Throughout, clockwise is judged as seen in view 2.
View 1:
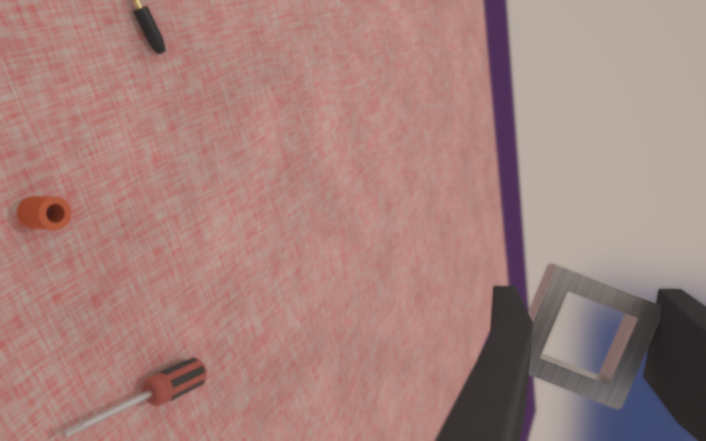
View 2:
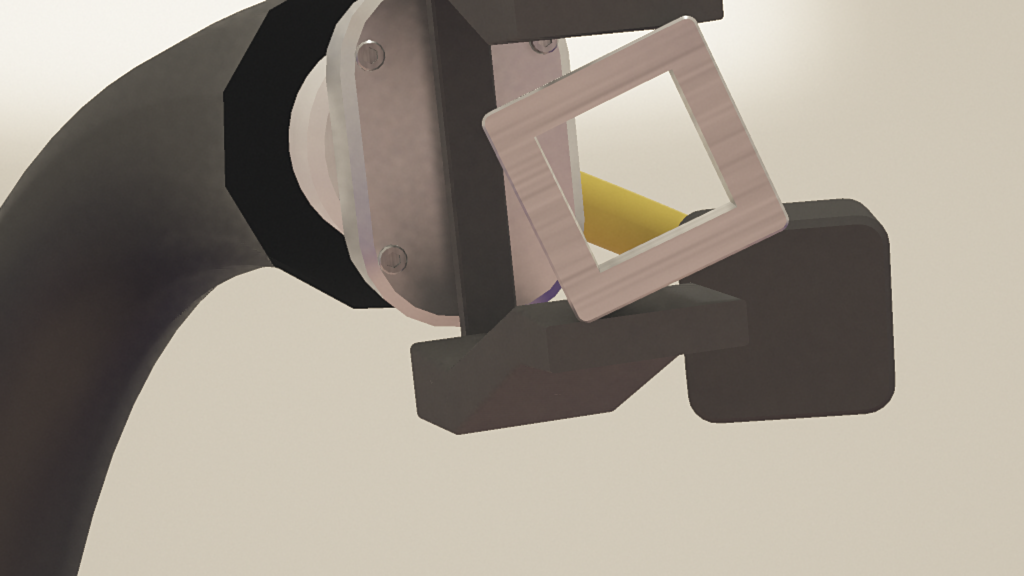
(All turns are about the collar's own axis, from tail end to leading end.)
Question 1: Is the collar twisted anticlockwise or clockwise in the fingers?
Anticlockwise
